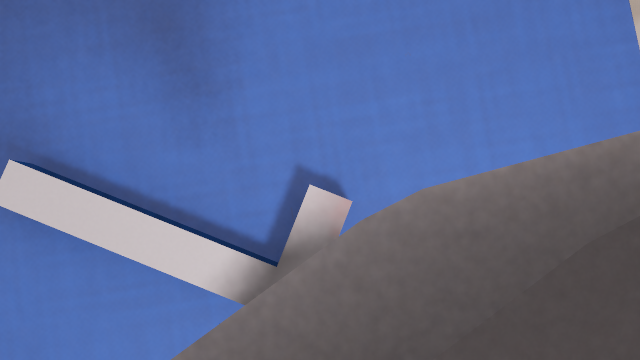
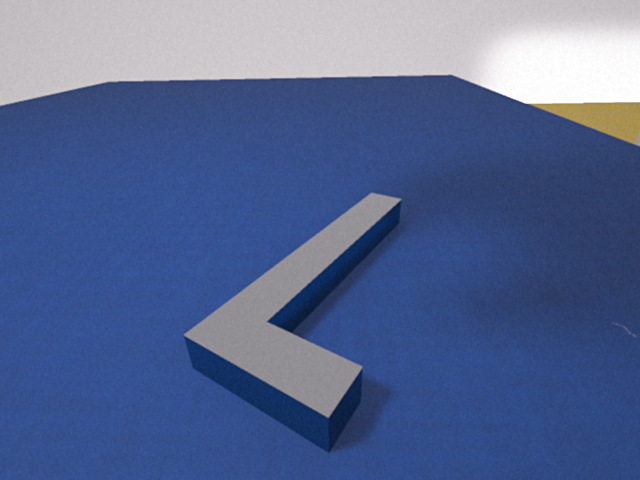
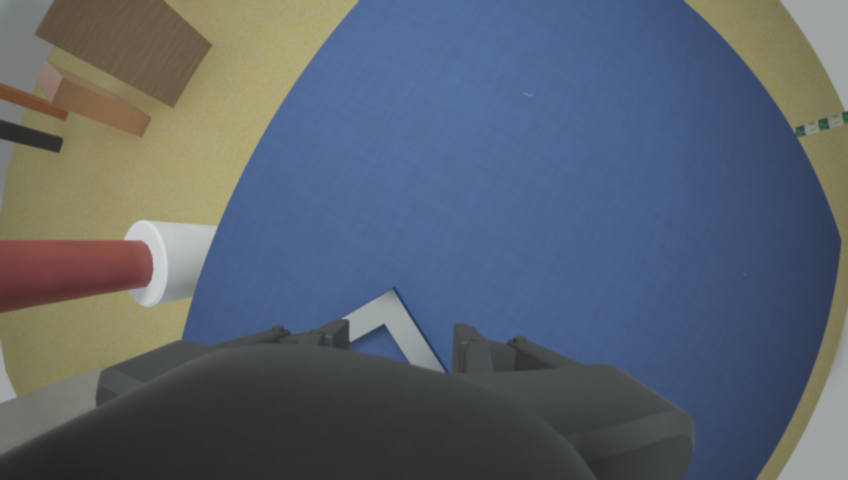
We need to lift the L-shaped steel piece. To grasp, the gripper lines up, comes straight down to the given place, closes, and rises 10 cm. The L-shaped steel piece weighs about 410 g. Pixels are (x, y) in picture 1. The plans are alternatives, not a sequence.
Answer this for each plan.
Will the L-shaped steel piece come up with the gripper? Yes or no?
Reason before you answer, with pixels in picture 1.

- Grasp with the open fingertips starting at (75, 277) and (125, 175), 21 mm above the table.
Way in: clear.
Between the pads: nothing. They close 6 mm short of it.
Answer: No

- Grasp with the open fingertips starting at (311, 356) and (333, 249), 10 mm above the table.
Way in: a finger hits the L-shaped steel piece at (307, 243).
Answer: No

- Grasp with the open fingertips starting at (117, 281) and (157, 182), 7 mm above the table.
Way in: clear.
The fingers overlap it by 8 mm from their tips.
Width at the pads: 18 mm
Once gripped, the pads press on it head-on.
Weight: about 410 g
Center of mass: (192, 240), 24 mm horizontally from the middle of where it's gripped
The pads can hold that.
Answer: Yes
